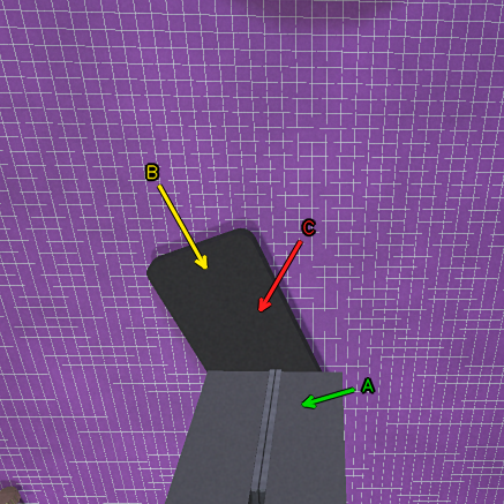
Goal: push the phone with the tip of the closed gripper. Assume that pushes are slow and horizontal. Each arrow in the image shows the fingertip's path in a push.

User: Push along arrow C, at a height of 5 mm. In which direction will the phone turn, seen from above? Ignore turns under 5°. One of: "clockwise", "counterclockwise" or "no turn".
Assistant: counterclockwise
